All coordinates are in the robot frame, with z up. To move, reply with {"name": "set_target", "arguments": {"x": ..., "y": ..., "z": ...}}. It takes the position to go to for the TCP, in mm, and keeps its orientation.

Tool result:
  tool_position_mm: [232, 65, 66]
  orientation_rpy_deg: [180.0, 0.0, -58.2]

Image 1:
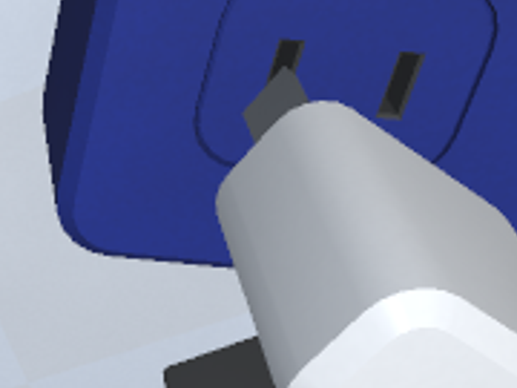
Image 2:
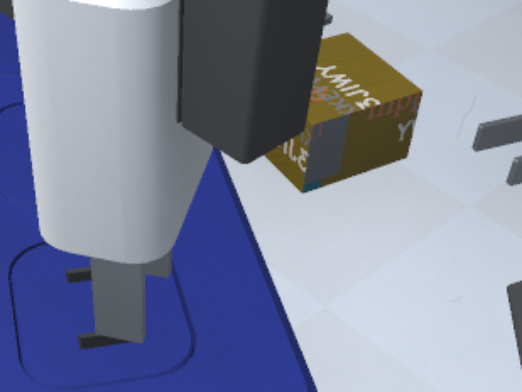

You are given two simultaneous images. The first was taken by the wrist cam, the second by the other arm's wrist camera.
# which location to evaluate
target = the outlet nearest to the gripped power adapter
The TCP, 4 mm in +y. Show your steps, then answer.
Now at [232, 65, 66]
Move by [0, 4, 0]
x: 232 + 0 = 232
y: 65 + 4 = 69
z: 66 + 0 = 66
Final answer: {"name": "set_target", "arguments": {"x": 232, "y": 69, "z": 66}}
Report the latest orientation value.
[180.0, 0.0, -58.2]
